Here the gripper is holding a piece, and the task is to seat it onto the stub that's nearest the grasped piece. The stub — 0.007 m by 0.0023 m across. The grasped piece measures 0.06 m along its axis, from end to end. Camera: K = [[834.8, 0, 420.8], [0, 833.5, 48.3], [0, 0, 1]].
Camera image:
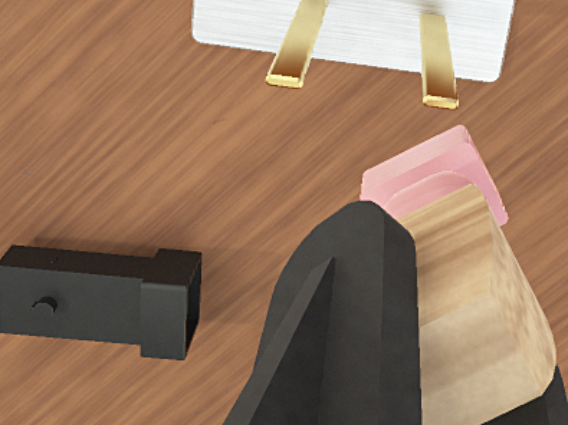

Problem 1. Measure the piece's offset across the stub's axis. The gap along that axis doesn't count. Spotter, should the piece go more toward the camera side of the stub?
Yes
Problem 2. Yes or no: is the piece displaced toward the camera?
No
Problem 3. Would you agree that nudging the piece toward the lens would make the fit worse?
No
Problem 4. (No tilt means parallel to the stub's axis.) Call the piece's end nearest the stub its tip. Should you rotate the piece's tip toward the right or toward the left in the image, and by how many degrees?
Toward the right, 2°
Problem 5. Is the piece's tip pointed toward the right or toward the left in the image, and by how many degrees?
Toward the left, 2°
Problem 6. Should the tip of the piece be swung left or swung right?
It should be swung right.
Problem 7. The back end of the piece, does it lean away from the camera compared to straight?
No
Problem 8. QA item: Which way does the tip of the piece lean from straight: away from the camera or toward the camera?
The tip leans 11° away from the camera.
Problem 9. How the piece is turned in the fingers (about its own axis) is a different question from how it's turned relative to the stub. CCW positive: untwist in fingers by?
+17°
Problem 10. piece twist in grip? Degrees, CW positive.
+17°
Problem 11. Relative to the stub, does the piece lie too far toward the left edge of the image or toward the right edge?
It lies too far toward the left edge.
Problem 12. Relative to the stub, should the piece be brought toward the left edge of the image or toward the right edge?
It should be brought toward the right edge.
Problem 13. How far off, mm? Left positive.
2.8 mm
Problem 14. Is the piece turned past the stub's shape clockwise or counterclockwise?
counterclockwise
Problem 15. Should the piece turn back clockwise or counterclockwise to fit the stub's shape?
clockwise
